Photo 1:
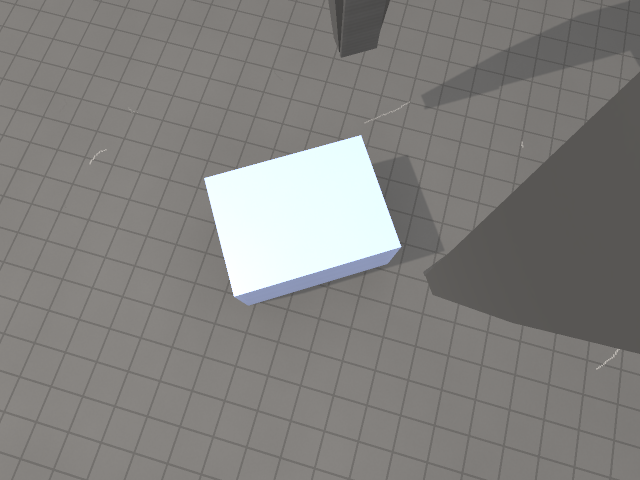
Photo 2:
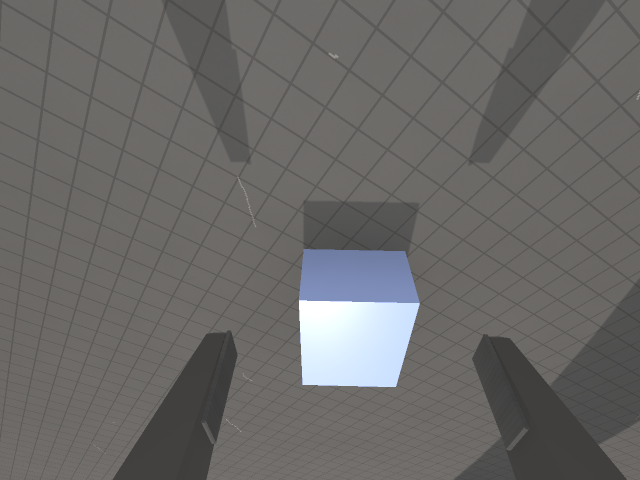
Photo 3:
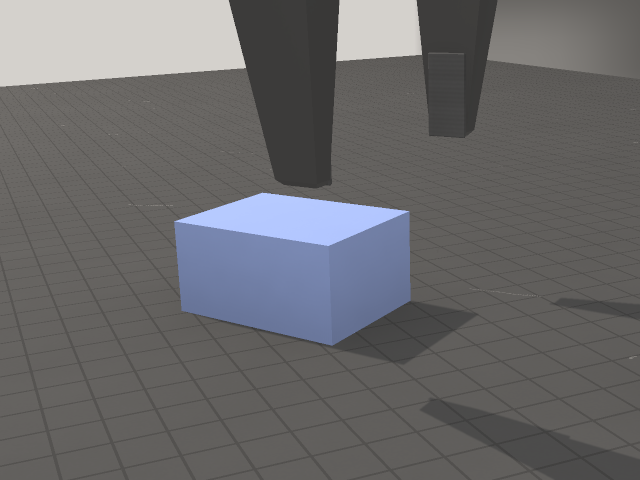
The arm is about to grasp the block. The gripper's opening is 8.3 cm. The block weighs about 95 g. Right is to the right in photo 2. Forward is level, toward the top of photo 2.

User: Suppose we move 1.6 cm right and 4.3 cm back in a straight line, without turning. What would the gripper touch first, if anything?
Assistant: Nothing
